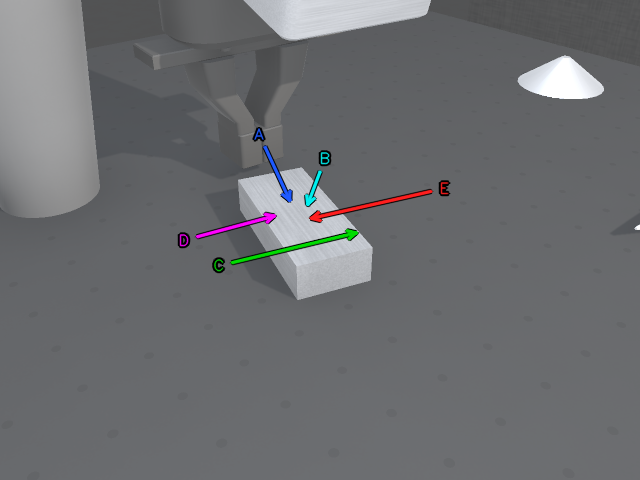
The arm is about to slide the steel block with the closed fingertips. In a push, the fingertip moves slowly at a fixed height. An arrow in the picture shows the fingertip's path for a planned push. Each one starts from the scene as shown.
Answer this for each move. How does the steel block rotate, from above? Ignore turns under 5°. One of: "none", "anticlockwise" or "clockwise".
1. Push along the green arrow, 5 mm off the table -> anticlockwise
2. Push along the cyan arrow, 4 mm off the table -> anticlockwise
